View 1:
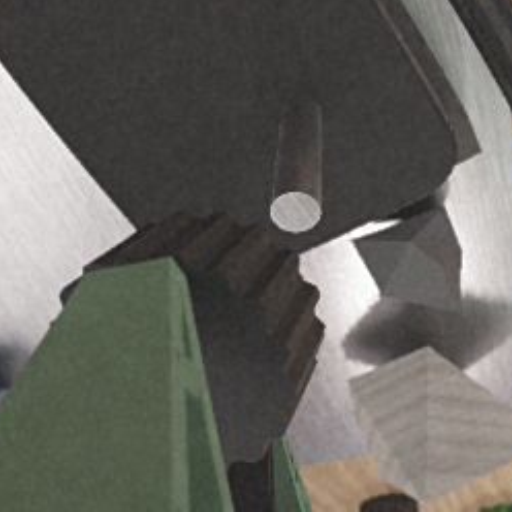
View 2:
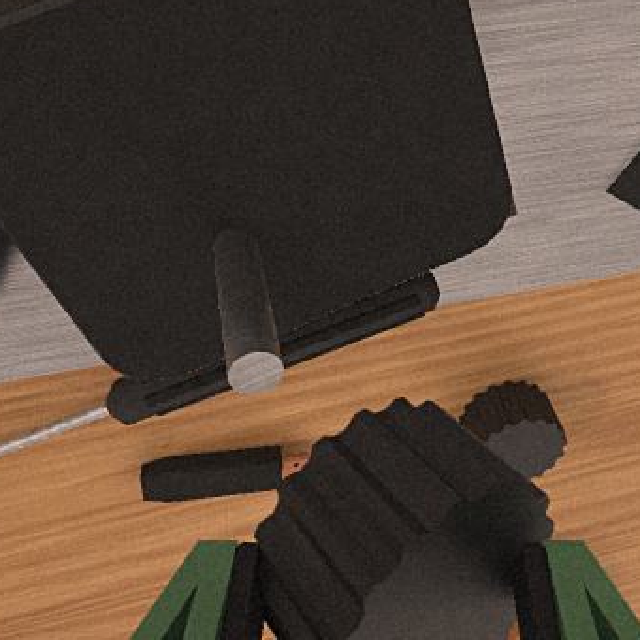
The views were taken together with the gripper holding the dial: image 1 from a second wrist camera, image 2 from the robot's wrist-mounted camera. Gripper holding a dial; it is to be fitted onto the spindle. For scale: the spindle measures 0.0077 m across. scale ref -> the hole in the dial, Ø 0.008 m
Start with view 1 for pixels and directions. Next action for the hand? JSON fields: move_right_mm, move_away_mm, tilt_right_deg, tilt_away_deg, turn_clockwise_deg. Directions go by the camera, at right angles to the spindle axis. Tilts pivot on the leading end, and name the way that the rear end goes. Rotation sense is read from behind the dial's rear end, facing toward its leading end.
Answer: {"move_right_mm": 8.9, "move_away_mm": 5.4, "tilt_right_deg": 13, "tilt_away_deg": 18, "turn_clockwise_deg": 0}

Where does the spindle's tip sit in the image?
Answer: (295, 212)

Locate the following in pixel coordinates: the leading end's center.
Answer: (212, 316)

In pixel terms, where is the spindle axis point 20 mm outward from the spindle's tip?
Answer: (288, 304)

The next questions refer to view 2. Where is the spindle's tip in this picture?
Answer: (256, 373)

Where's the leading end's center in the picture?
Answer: (364, 512)

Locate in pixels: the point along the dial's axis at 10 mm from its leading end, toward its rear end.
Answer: (427, 583)

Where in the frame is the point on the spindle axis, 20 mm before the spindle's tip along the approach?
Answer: (275, 496)

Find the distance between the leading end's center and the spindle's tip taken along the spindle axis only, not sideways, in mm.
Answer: 29 mm

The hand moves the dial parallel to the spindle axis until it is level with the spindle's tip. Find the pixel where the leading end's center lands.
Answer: (313, 327)

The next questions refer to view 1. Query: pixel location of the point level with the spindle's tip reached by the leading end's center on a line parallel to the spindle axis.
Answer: (240, 176)
